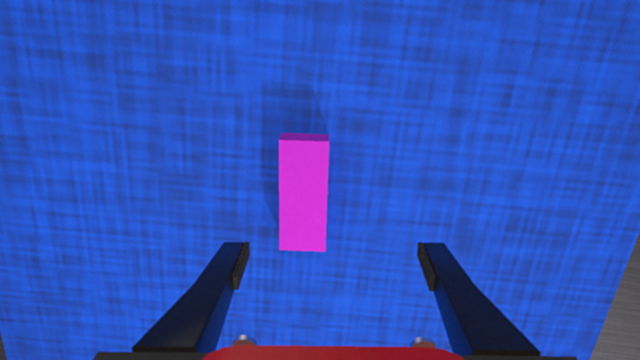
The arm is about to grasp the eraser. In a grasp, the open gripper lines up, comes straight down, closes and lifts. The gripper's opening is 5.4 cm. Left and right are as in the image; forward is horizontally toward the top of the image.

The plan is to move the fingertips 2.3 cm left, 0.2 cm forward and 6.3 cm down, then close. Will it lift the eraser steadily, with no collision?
Yes.
